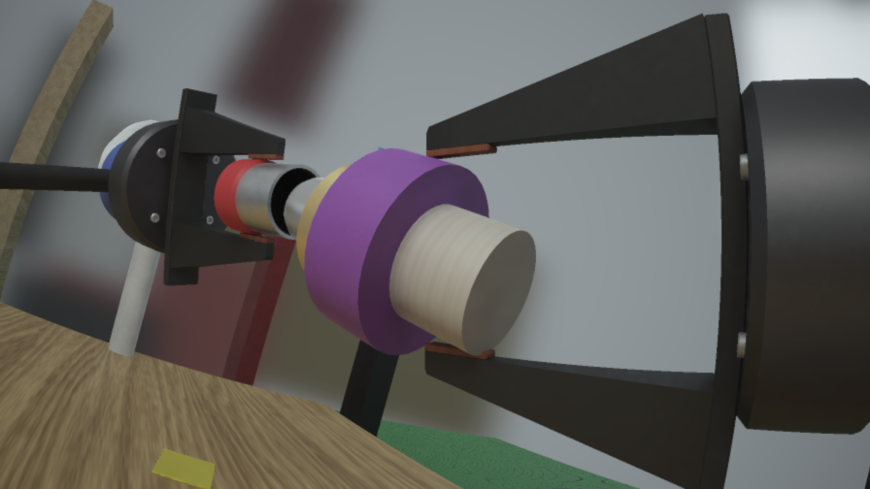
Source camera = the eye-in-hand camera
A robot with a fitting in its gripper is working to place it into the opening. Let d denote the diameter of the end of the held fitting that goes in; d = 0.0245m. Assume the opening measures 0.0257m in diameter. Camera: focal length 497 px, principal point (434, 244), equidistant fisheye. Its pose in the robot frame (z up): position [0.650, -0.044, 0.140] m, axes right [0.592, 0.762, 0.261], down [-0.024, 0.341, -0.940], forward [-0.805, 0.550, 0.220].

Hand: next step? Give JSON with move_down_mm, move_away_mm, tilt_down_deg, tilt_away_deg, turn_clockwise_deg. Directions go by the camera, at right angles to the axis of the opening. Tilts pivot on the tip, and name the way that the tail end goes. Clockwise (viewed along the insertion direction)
{"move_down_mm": -1.7, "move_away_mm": 8.1, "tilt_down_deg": -10, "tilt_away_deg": 0, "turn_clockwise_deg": 0}
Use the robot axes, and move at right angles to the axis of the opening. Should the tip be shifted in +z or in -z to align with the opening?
+z
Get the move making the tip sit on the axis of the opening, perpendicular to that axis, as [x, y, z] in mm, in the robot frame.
[-2.4, 6.9, 4.0]
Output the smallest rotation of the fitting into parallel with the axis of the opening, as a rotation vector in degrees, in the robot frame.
[3, -9, -3]
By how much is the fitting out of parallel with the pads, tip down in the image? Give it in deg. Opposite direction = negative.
-18
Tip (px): (307, 208)
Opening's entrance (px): (298, 202)
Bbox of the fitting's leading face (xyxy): [284, 180, 329, 235]
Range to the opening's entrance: 19.7 cm
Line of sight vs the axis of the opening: 39 degrees
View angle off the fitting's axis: 42 degrees
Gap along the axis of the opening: 15.9 mm
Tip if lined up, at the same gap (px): (324, 205)
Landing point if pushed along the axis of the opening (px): (281, 204)
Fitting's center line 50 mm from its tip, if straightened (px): (417, 224)
